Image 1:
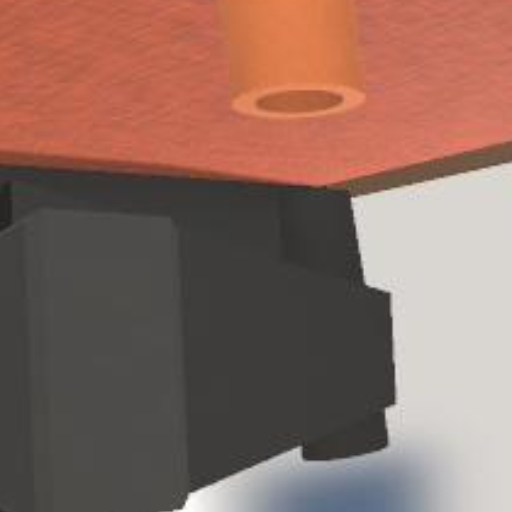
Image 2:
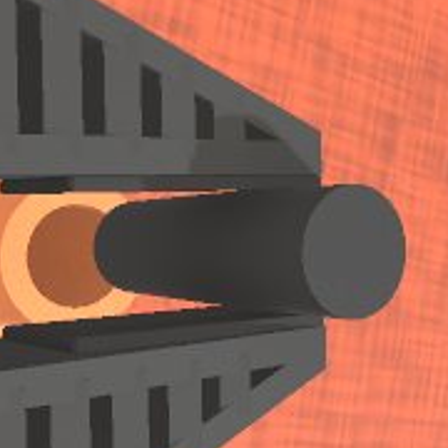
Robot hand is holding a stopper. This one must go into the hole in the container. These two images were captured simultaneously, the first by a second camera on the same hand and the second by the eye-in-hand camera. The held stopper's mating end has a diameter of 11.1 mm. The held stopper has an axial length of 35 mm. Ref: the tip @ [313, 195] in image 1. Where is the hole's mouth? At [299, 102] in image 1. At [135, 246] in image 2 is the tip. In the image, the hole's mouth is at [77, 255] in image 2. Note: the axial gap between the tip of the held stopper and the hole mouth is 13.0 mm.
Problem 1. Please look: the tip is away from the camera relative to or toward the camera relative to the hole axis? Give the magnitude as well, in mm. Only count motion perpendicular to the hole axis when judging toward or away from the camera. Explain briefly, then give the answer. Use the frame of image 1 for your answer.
Image 1: tip at [313, 195], hole at [299, 102]
Image 2: tip at [135, 246], hole at [77, 255]
Let g be the gap along the axis, d the offset away from image 1's camera, and s the offset to the right in image 1
s ≈ 0.3 mm
In image 1 it looks 12.2 mm out along the axis: 0.97 g + 0.25 d = 12.2
In image 2 it looks -1.2 mm across the axis (down is positive): 0.8 d - 0.59 s = -1.2
Solving: g = 12.9 mm, d = -1.3 mm
=> 1.3 mm toward
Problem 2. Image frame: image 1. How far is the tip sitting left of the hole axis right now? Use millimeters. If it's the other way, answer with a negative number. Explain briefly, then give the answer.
Tip at [313, 195], hole at [299, 102]
Gap along the axis ≈ 13.0 mm
Pushed straight in, it lands at [301, 99]
Its miss has a component of 2.0 px right
Scale that way ≈ 7.61 px/mm
Offset = 2.0 / 7.61 = 0.3 mm
=> -0.3
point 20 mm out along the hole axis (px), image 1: [318, 248]
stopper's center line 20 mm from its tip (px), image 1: [332, 342]
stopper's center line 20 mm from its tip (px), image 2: [251, 249]
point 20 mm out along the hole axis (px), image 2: [177, 259]
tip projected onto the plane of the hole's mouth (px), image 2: [73, 245]
